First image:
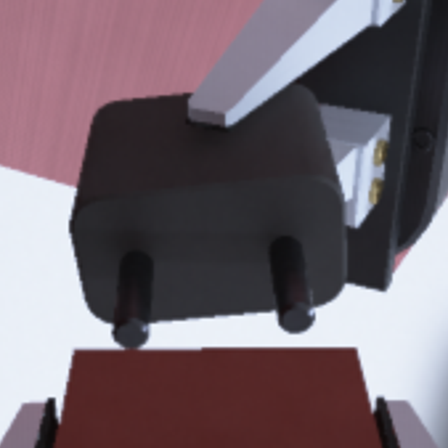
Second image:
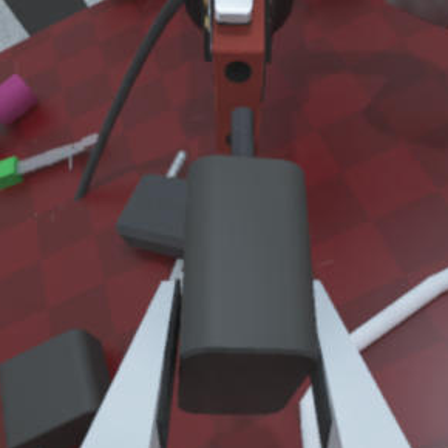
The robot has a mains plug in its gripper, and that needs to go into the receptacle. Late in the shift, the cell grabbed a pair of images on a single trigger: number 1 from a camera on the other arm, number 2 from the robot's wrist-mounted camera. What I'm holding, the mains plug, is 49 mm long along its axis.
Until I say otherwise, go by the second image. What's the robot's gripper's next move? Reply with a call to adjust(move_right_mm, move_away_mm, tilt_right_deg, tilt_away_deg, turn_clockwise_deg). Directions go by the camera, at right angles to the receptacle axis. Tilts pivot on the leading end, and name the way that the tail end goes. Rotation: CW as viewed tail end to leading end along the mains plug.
adjust(-0.1, 0.0, -2, 0, -6)
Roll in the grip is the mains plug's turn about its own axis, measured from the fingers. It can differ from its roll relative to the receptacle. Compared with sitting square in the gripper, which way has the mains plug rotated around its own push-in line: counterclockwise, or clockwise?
It has rotated clockwise, by 6 degrees.
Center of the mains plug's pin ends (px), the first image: (213, 328)
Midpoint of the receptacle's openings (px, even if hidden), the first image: (215, 384)
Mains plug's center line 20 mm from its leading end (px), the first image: (210, 242)
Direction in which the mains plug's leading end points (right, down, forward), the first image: [0.02, 0.62, -0.79]
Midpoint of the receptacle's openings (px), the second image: (237, 108)
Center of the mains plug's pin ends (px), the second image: (237, 148)
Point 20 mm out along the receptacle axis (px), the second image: (235, 185)
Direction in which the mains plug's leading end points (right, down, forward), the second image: [-0.02, -0.89, 0.46]
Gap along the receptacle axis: 10.7 mm
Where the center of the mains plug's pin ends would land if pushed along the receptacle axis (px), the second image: (238, 108)
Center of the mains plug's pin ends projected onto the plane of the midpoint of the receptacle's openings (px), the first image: (214, 383)
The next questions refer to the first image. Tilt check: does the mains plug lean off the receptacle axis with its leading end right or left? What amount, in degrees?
0 degrees
